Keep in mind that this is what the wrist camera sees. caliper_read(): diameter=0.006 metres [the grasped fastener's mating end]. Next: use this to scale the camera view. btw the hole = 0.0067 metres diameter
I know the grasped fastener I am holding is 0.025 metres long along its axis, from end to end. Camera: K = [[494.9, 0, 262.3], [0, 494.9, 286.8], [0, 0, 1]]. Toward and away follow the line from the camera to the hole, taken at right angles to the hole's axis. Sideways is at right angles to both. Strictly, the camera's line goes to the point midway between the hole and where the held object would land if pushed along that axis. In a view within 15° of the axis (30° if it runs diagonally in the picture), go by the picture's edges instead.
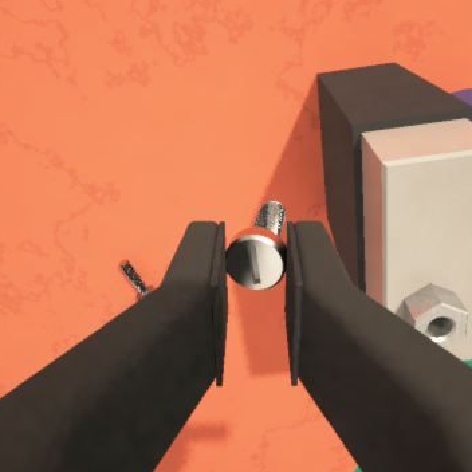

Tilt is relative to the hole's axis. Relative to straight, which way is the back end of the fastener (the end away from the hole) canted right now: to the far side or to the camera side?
Camera side

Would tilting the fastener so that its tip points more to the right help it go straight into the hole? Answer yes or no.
no

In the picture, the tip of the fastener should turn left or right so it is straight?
left

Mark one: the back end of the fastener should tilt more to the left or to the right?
right

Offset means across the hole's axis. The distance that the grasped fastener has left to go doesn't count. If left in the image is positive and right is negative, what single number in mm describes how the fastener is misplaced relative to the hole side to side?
+27.5 mm

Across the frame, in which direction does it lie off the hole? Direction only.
left

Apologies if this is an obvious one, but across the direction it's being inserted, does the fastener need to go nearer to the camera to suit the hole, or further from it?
further
